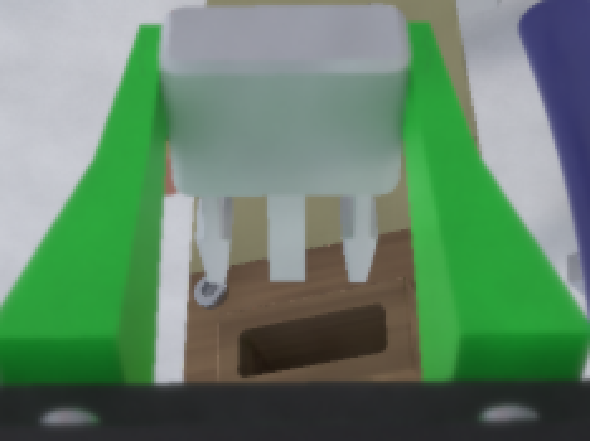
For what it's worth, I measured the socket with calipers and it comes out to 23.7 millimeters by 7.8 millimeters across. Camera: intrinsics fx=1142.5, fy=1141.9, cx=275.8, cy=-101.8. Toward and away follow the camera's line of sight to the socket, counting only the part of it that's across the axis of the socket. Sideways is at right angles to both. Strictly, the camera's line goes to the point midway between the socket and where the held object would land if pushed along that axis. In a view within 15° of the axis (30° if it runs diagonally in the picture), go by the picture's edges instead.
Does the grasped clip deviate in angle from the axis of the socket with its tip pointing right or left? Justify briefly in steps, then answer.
Tip at (287, 258)
30 mm back along its center line: (285, 113)
If it were straight, that would be at (198, 127)
The difference has a component of 78.7 px right
At about 8.63 px/mm, that's 78.7 / 8.63 = 9.1 mm
Its back end leans asin(9.1 / 30) = 18° that way, so its tip points left
=> left
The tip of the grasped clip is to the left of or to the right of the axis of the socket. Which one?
right
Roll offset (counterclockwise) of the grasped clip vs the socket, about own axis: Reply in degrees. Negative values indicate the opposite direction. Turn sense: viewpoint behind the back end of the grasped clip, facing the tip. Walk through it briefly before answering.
Across its tip, its midline runs from (209, 259) to (365, 258)
Matched to the socket, that would run from (209, 259) to (365, 258)
So it's rolled about 0°
=> 0
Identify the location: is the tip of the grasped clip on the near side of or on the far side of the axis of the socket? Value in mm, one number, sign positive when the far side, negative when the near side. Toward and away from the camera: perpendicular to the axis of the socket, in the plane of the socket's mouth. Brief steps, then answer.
Tip at (287, 258), socket at (311, 340)
Gap along the axis ≈ 26.8 mm
Pushed straight in, it lands at (350, 352)
Its miss has a component of 33.6 px to the near side
Scale that way ≈ 5.97 px/mm
Offset = 33.6 / 5.97 = 5.6 mm
=> -5.6
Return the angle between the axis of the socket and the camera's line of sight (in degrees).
33 degrees
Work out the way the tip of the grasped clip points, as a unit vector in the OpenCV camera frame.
[0.01, 0.77, 0.64]
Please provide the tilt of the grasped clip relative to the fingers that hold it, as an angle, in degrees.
90 degrees
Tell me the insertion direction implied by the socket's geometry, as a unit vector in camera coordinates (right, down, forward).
[0.35, 0.71, 0.61]
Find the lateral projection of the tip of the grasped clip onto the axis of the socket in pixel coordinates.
(245, 248)
